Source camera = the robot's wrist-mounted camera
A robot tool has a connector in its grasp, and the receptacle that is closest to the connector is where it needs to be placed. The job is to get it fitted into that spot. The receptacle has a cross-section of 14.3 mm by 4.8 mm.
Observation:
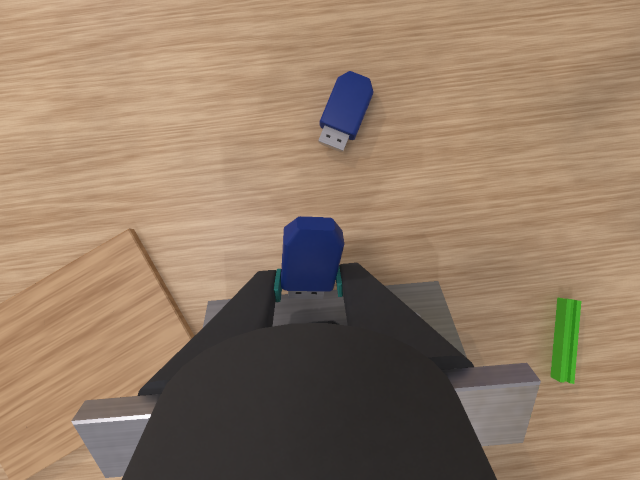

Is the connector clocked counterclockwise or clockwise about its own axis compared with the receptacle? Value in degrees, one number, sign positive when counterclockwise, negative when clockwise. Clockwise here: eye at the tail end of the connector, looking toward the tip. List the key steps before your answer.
Across its tip, its midline runs from [288, 294] to [322, 294]
Matched to the receptacle, that would run from [288, 294] to [322, 294]
So it's rolled about 0°
=> 0
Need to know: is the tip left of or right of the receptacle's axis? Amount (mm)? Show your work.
Tip at [305, 294], receptacle at [321, 326]
Gap along the axis ≈ 12.7 mm
Pushed straight in, it lands at [308, 311]
Its miss has a component of 11.3 px left
Scale that way ≈ 2.35 px/mm
Offset = 11.3 / 2.35 = 4.8 mm
=> left, 4.8 mm
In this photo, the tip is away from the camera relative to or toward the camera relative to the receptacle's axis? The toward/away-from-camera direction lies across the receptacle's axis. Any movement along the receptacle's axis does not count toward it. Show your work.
Tip at [305, 294], receptacle at [321, 326]
Gap along the axis ≈ 12.7 mm
Pushed straight in, it lands at [308, 311]
Its miss has a component of 17.5 px away from the camera
Scale that way ≈ 2.06 px/mm
Offset = 17.5 / 2.06 = 8.5 mm
=> away
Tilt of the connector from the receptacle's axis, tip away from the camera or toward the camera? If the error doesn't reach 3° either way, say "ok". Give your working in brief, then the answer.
Tip at [305, 294]
30 mm back along its center line: [312, 244]
If it were straight, that would be at [297, 244]
The difference has a component of 1.6 px toward the camera
At about 2.1 px/mm, that's 1.6 / 2.1 = 0.8 mm
Its tail end leans asin(0.8 / 30) = 2° that way, so its tip points away from the camera
=> ok
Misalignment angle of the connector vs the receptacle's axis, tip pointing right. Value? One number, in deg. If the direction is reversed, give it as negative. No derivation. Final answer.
-10
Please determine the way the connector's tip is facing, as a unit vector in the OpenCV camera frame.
[-0.11, 0.69, 0.72]
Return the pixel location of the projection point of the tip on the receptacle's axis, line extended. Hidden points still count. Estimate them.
[319, 310]
